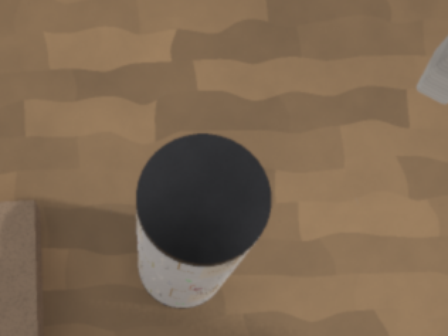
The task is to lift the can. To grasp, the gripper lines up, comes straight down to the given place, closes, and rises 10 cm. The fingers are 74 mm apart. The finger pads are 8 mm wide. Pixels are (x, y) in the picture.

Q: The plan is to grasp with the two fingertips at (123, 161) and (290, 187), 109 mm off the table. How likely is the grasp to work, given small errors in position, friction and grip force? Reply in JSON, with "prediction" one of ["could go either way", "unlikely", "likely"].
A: {"prediction": "could go either way"}
